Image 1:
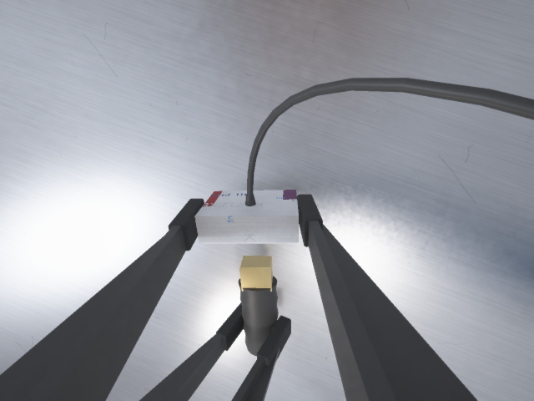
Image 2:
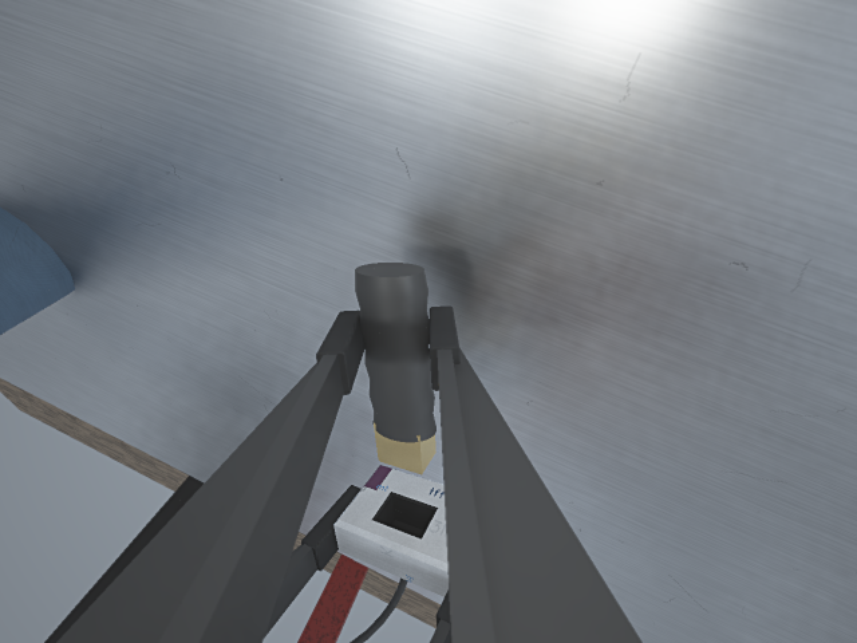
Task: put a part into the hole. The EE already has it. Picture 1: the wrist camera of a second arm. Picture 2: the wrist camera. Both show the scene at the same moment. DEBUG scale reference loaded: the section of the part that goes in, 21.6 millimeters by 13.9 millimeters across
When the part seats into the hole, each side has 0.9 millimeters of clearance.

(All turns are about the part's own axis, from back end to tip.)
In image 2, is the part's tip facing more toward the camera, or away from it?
away
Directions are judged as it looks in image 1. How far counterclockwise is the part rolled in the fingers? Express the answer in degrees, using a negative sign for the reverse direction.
25
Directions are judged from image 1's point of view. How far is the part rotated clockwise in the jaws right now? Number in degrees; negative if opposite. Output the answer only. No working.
-25
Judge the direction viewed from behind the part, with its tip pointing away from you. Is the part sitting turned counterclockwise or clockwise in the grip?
clockwise
